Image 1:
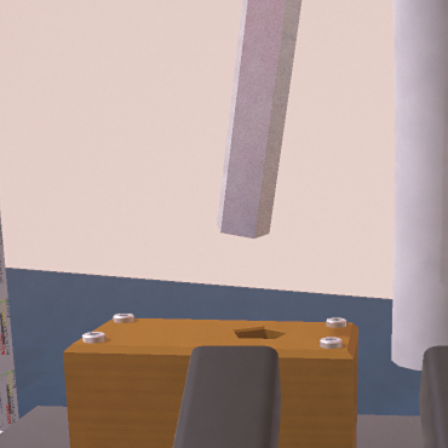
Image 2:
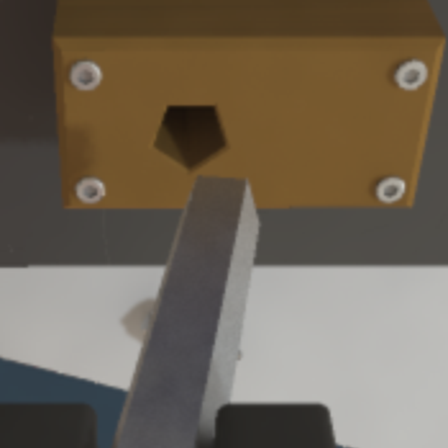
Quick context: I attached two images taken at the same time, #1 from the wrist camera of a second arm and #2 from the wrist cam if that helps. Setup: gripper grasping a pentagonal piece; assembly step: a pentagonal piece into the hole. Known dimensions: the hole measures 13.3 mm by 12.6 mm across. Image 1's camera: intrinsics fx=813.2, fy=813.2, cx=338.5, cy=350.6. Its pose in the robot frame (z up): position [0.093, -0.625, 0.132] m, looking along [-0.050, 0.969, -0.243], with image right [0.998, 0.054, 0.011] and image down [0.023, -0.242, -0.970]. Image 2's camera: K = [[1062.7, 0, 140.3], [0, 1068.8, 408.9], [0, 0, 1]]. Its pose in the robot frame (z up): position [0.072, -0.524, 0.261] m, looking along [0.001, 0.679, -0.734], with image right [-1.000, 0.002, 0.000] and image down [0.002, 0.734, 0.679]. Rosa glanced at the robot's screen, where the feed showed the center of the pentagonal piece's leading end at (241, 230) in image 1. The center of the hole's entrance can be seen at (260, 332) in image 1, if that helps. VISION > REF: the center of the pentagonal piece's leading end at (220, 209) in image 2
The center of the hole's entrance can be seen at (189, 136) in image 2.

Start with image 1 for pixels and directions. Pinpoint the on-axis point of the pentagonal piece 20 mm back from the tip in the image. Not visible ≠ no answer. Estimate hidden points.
(252, 146)
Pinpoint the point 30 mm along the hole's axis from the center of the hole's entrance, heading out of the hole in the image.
(258, 209)
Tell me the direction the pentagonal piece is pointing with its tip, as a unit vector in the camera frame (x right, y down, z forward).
[-0.17, 0.92, 0.36]
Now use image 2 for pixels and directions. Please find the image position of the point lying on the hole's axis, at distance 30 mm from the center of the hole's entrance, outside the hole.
(196, 230)
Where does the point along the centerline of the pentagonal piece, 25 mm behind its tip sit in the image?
(202, 285)
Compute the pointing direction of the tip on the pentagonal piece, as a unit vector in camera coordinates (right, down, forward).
[0.16, -0.58, 0.80]
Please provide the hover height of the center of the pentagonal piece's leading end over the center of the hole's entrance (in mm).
25
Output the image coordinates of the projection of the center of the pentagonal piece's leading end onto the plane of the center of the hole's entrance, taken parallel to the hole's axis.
(212, 133)
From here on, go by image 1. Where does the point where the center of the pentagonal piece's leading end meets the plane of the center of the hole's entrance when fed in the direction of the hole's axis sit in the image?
(243, 333)
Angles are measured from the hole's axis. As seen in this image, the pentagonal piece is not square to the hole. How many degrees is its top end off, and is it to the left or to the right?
8 degrees, to the right
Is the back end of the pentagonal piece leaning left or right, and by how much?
Right, 8°
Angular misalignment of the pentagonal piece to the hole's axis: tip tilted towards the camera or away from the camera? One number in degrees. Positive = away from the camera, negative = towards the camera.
+8
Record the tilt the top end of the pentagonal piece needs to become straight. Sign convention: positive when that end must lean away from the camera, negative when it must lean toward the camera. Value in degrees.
8°
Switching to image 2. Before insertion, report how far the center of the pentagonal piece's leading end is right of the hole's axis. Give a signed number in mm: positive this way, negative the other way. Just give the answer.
+4
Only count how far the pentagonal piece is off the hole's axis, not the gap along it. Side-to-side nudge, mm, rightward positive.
-4 mm
